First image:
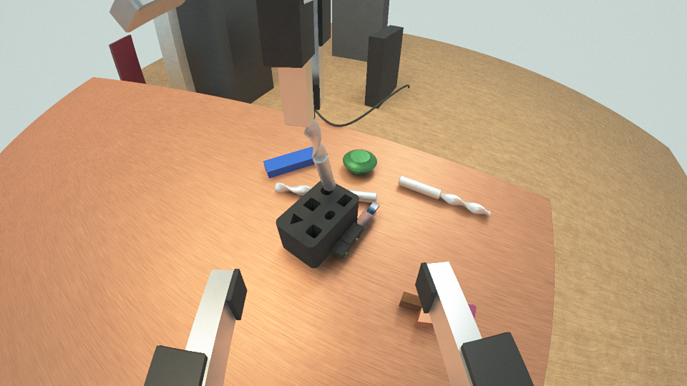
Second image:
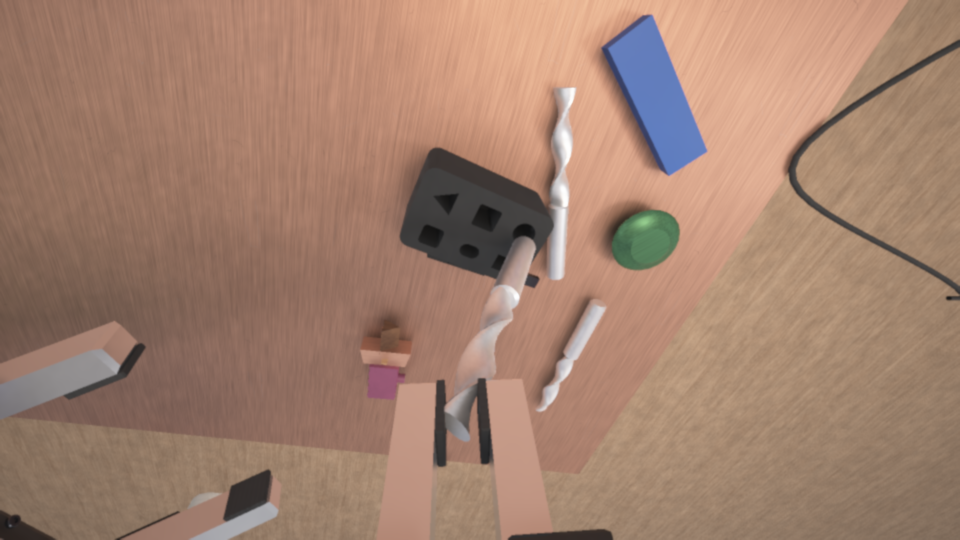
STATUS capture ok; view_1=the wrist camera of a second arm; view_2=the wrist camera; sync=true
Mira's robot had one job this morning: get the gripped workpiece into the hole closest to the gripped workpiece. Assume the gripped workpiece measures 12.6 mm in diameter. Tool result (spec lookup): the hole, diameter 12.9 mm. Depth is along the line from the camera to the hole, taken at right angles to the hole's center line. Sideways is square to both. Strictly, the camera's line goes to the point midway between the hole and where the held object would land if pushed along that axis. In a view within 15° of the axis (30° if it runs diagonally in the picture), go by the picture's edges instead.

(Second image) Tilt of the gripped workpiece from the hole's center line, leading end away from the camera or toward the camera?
Away
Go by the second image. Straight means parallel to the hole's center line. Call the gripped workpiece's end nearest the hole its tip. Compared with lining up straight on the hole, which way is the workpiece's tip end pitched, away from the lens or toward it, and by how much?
Away from the lens, 10°
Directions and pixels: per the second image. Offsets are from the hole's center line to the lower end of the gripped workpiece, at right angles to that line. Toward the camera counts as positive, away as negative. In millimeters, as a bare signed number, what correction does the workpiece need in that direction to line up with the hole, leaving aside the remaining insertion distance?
2.6
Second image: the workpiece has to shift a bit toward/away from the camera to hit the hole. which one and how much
toward, 2.6 mm
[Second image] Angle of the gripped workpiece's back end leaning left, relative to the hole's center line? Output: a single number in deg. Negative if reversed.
16
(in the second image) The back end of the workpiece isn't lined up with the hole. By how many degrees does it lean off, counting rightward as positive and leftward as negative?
-16°
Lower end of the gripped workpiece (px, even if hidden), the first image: [329, 185]
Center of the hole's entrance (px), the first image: [326, 190]
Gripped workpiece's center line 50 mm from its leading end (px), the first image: [320, 158]
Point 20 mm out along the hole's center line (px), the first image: [326, 176]
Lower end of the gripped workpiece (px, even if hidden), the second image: [524, 246]
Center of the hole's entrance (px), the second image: [523, 234]
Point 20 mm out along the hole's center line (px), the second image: [530, 251]
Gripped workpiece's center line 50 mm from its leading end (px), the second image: [505, 293]
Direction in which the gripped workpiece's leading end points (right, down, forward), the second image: [0.26, -0.46, 0.85]
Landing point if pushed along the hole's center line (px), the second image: [521, 239]
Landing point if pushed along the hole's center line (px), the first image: [329, 191]
